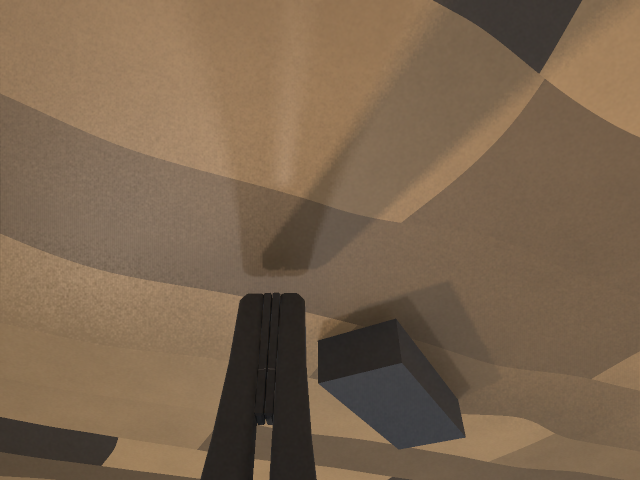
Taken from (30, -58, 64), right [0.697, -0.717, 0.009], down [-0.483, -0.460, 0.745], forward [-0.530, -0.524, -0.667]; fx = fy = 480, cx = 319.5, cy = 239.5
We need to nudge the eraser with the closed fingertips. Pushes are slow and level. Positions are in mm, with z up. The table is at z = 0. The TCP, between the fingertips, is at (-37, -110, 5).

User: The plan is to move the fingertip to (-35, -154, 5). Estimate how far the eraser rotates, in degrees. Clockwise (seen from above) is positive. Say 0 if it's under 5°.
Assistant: 20
